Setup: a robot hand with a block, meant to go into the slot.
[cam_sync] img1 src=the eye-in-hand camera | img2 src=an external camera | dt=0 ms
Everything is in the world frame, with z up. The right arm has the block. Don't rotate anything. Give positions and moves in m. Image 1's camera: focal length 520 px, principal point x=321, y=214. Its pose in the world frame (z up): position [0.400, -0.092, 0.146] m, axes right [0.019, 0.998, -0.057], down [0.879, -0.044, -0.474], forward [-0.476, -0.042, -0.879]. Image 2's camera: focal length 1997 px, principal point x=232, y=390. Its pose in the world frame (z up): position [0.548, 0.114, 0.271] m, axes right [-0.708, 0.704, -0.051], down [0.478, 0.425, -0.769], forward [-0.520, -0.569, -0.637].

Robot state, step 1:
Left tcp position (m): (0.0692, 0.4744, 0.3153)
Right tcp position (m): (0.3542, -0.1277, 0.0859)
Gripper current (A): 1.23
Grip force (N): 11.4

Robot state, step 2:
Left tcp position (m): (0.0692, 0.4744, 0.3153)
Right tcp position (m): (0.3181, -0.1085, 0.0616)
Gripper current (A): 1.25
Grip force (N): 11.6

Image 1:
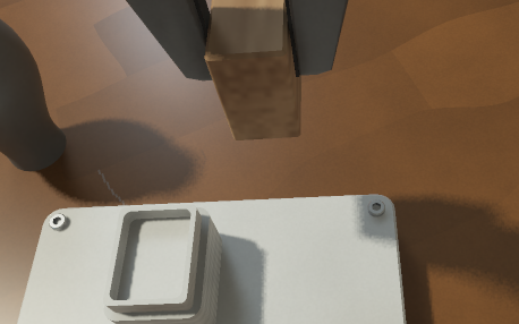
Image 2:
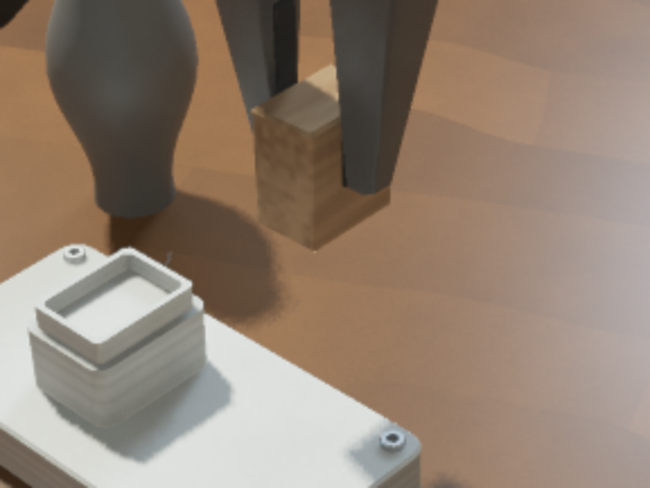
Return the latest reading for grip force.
11.6 N
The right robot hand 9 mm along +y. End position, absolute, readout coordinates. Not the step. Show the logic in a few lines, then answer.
Now at (0.3181, -0.1085, 0.0616)
Move by (0.0000, 0.0090, 0.0000)
x: 0.3181 + 0.0000 = 0.3181
y: -0.1085 + 0.0090 = -0.0995
z: 0.0616 + 0.0000 = 0.0616
=> (0.3181, -0.0995, 0.0616)
